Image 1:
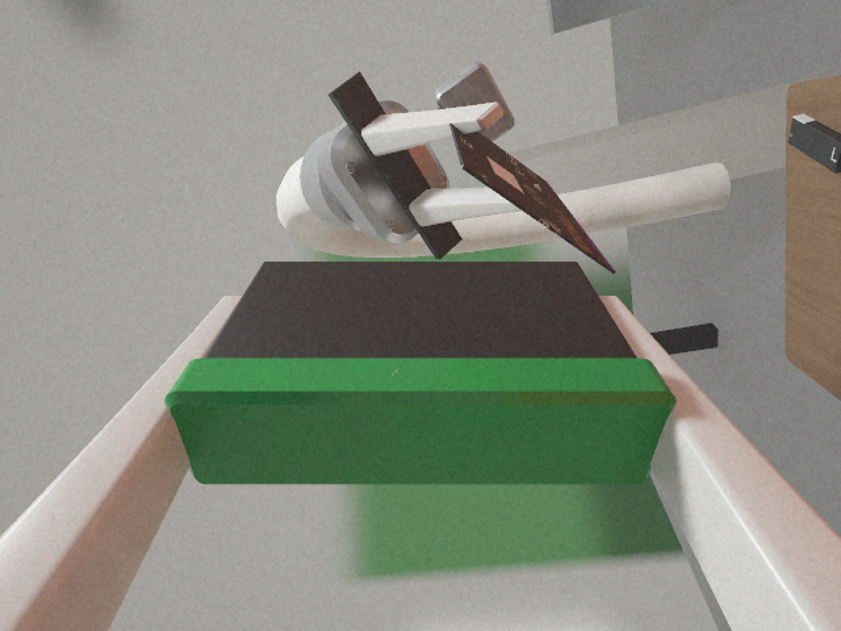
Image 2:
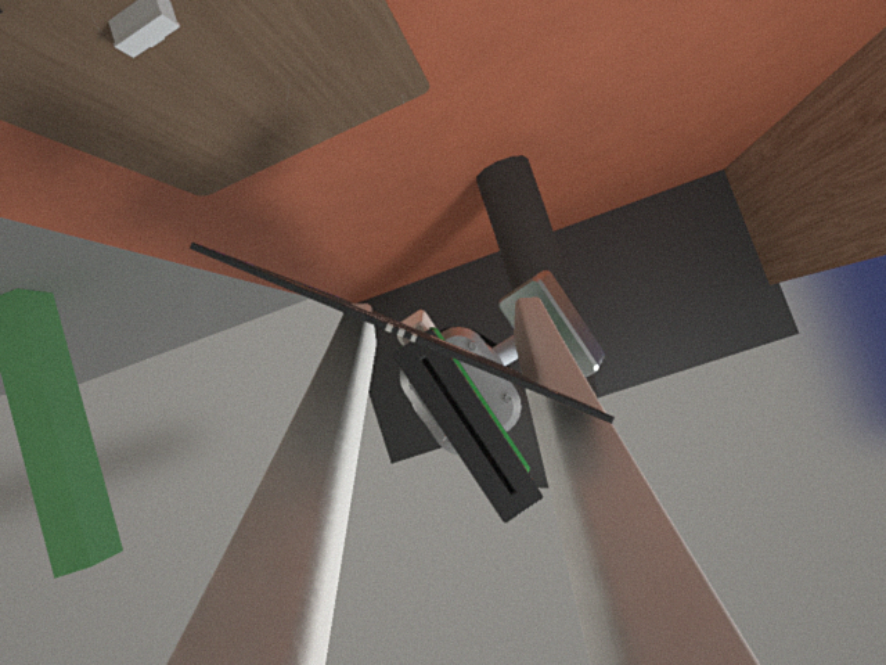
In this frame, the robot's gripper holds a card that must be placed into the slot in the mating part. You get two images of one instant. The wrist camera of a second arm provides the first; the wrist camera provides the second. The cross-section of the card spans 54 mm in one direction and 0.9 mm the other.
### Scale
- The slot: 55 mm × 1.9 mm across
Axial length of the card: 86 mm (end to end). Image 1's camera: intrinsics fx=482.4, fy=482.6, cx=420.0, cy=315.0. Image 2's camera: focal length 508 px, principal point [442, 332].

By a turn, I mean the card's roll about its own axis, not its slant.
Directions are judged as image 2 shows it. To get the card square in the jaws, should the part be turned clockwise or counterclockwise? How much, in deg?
Counterclockwise, 25°

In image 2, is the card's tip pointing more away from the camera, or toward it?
Away

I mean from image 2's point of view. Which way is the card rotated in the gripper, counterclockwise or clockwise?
Clockwise
